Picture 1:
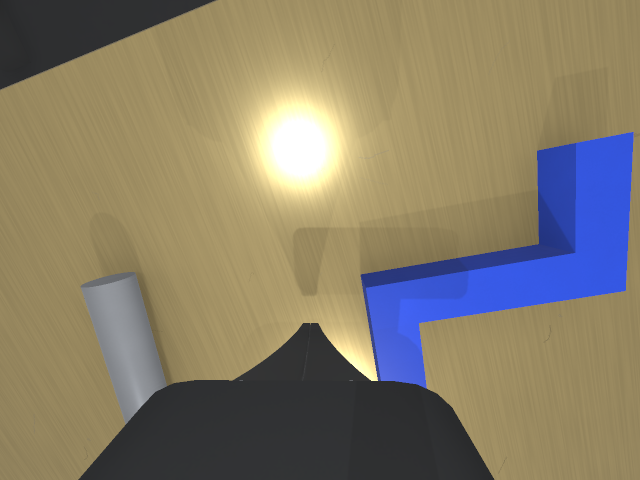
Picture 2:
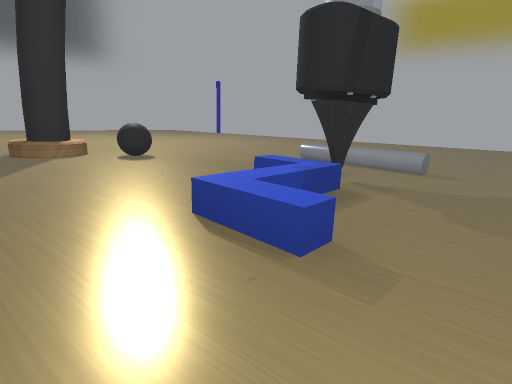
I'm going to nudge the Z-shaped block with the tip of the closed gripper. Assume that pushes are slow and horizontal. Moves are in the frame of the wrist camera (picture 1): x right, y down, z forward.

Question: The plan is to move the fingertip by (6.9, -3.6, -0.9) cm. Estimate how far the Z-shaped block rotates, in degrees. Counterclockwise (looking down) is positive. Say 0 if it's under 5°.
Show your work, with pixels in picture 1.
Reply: The push goes from (310, 327) to (435, 269).
In picture 1, it goes mostly right.
The center of mass is at (481, 282).
The push's line passes above the center of mass.
Pushing right, above the center of mass, turns it clockwise.
Answer: -11

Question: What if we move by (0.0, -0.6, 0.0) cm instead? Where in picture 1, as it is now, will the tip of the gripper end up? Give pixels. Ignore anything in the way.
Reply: (310, 316)

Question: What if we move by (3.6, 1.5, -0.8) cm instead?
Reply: (374, 359)
